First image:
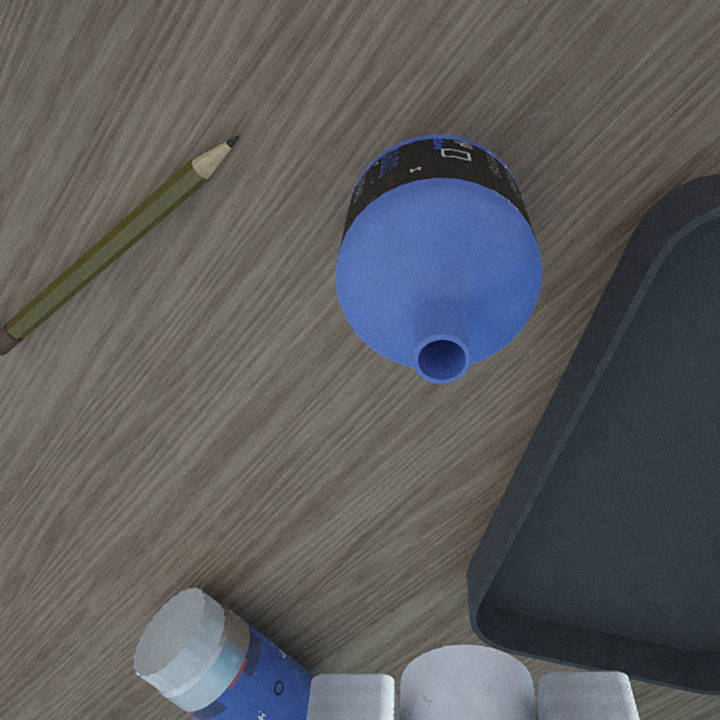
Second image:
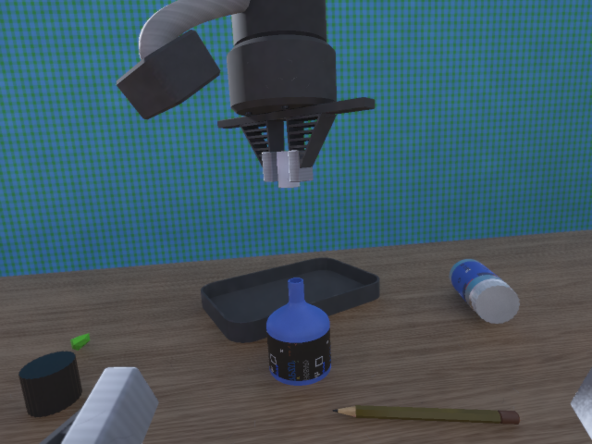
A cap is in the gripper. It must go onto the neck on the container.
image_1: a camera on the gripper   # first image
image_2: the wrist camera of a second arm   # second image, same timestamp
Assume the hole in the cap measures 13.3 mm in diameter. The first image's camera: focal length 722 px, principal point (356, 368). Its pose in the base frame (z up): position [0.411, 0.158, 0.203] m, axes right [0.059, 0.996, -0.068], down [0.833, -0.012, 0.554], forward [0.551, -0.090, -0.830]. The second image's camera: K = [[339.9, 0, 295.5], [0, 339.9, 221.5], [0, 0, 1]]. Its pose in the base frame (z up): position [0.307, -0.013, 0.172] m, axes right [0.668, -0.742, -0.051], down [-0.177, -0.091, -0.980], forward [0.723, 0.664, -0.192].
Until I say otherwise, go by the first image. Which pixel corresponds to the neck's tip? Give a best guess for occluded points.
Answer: (441, 360)
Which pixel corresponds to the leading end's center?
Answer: (465, 683)
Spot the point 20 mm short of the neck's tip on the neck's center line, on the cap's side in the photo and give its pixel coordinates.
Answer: (445, 418)
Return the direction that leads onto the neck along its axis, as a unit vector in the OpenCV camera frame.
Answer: [0.07, -0.55, 0.83]
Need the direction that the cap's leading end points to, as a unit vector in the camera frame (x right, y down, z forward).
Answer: [0.07, -0.55, 0.83]
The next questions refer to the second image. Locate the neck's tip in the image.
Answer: (295, 280)
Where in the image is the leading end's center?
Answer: (289, 186)
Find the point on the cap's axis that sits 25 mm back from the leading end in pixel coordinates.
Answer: (287, 152)
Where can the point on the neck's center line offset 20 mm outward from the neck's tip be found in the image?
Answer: (294, 256)
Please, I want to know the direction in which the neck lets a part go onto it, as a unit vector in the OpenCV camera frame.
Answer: [0.05, 0.98, 0.19]
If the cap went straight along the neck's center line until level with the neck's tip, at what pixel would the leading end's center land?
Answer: (294, 280)
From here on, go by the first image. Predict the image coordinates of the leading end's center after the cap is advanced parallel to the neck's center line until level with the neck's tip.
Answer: (445, 357)
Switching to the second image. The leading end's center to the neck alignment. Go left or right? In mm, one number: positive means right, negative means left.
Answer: 1.0
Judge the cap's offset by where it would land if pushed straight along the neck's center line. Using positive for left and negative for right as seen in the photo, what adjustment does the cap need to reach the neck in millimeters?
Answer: -1.0 mm
